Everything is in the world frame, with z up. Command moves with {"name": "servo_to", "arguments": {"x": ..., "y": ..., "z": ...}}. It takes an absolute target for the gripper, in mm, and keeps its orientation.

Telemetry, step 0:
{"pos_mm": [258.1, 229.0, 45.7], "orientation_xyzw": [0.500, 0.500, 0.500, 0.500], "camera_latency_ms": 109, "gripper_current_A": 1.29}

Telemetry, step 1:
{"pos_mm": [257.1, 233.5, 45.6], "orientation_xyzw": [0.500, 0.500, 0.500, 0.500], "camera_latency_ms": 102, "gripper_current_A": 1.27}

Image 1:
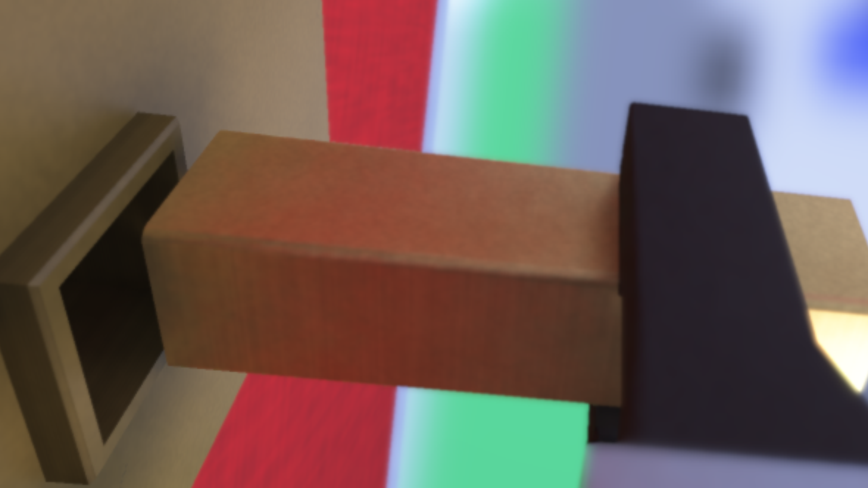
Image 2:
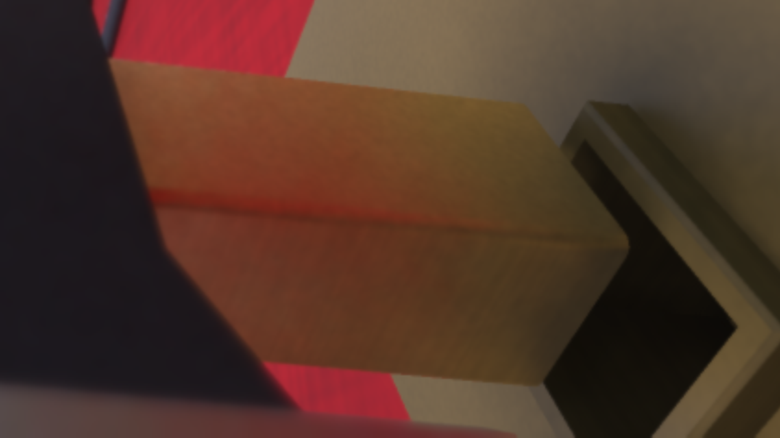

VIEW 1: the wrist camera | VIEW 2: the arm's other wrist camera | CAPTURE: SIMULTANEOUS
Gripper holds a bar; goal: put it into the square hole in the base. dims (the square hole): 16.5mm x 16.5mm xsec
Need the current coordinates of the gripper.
[257.1, 233.5, 45.6]

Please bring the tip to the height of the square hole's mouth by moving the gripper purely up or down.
{"name": "servo_to", "arguments": {"x": 257.1, "y": 233.5, "z": 43.8}}

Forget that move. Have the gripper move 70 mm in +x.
{"name": "servo_to", "arguments": {"x": 327.1, "y": 233.5, "z": 45.6}}
